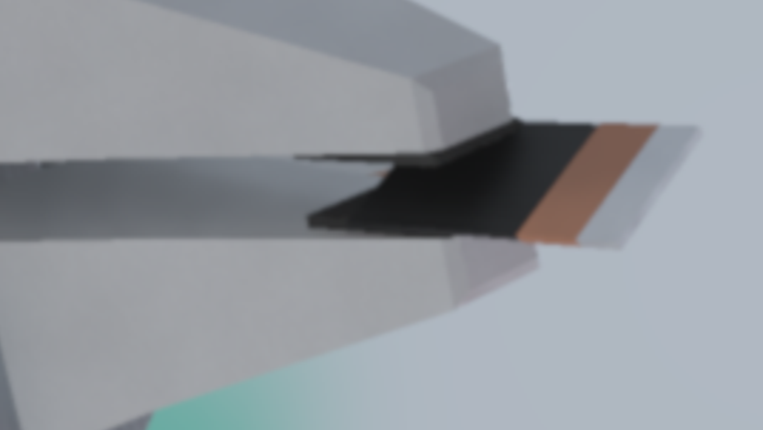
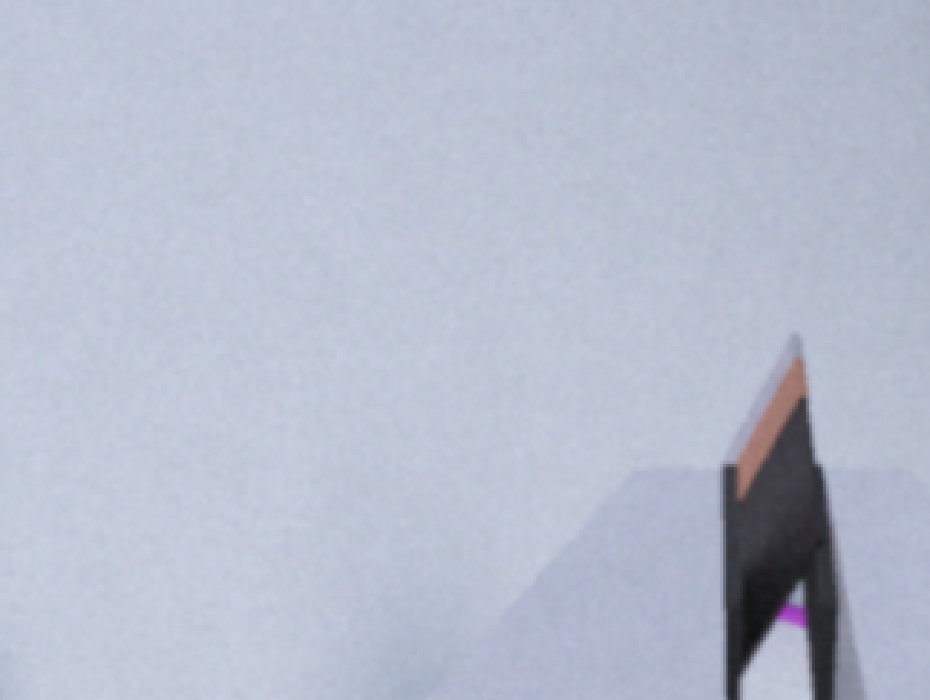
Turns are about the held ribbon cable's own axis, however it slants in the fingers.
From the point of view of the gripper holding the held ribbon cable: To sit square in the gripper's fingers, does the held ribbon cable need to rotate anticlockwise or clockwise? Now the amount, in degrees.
25° anticlockwise
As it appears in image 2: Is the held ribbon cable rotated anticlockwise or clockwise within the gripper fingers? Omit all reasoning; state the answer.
clockwise
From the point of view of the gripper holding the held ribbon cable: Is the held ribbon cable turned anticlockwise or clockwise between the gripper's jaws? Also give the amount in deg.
25° clockwise
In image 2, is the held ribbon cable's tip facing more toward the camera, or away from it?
away
